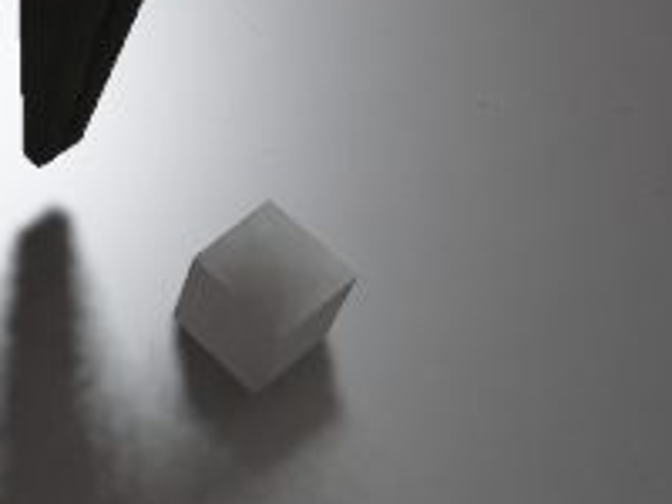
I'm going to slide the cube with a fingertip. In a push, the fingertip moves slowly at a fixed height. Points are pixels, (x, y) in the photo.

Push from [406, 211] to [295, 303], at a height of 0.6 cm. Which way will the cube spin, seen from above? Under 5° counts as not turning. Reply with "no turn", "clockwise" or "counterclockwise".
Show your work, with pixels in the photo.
In the photo, it goes mostly left.
The center of mass is at [262, 296]. Projected to the push's height, it's at [257, 306].
The push's line passes below the center of mass.
Pushing left, below the center of mass, turns it clockwise.
Answer: clockwise
